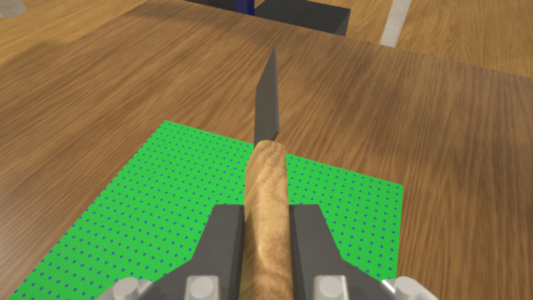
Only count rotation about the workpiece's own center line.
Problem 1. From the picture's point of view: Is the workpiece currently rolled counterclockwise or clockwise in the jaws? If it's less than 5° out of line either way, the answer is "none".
clockwise

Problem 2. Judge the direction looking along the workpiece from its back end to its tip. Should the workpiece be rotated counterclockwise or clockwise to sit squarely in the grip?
counterclockwise
